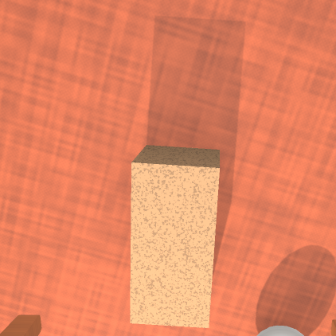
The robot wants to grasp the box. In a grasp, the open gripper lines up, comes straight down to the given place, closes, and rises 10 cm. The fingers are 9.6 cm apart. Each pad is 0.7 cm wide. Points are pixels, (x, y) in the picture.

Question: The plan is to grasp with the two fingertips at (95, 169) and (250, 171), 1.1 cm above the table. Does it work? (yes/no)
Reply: yes
